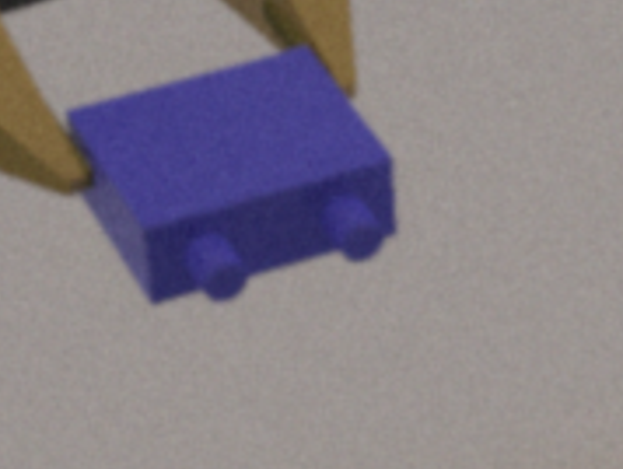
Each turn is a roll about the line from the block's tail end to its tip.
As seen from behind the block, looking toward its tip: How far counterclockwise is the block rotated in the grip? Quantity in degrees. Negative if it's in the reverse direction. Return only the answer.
0
